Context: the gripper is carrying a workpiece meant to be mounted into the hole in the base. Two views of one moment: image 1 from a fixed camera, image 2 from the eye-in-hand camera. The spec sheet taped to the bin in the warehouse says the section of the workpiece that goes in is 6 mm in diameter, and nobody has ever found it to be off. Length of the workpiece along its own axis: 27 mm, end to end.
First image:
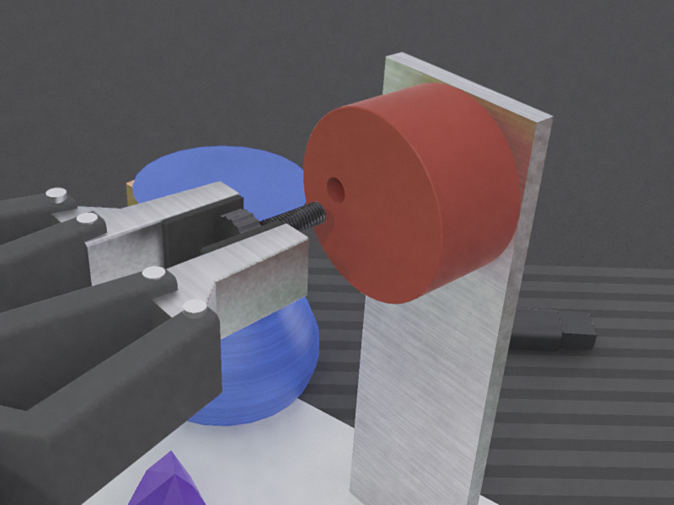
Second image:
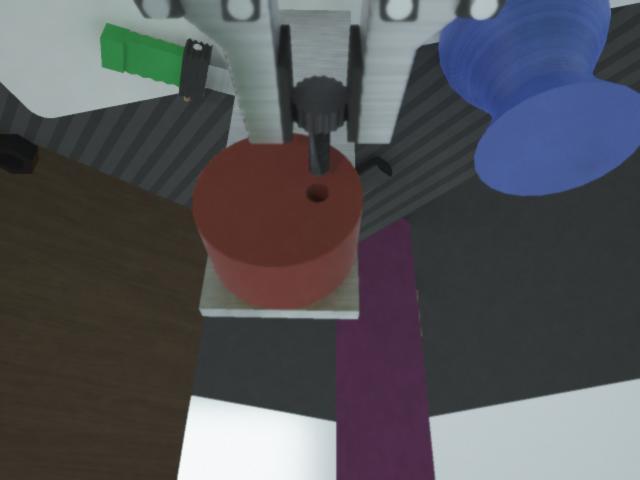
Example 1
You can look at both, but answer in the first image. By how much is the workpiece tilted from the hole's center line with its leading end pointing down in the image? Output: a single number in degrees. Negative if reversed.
0
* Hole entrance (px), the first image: (335, 190)
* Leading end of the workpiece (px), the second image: (318, 169)
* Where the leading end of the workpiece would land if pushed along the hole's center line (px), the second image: (318, 180)
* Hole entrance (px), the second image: (317, 192)
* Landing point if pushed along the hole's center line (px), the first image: (334, 206)
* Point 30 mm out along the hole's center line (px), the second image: (317, 115)
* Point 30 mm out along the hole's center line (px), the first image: (238, 225)
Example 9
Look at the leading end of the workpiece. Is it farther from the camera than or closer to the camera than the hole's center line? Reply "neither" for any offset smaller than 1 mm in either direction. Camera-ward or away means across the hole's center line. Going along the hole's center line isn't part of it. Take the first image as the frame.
Farther
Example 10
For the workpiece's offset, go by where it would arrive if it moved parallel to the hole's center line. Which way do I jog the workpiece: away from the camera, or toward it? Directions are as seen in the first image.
toward
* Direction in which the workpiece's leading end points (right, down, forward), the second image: [-0.01, 0.53, 0.85]
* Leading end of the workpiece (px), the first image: (319, 212)
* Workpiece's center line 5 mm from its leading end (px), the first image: (303, 217)
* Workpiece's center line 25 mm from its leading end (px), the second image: (320, 102)
